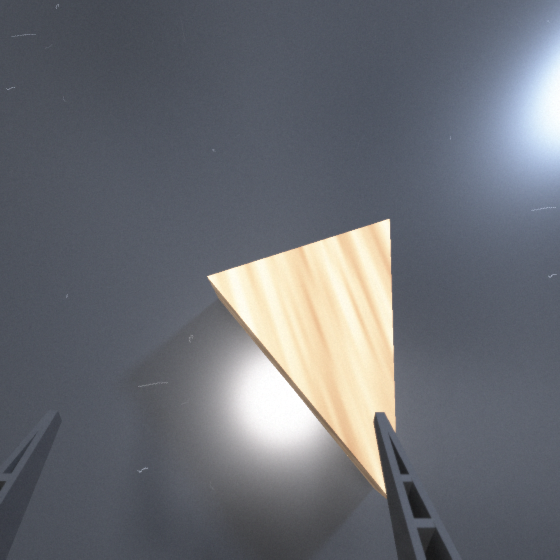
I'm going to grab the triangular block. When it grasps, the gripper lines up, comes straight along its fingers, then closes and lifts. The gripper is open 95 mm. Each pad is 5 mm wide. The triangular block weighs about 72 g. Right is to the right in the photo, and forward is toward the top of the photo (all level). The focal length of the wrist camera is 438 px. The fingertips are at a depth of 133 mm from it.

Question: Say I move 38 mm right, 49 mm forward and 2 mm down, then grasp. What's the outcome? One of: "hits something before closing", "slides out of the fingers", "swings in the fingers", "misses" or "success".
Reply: misses

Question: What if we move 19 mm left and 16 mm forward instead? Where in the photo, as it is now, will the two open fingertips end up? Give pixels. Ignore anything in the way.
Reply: (5, 362) and (311, 364)
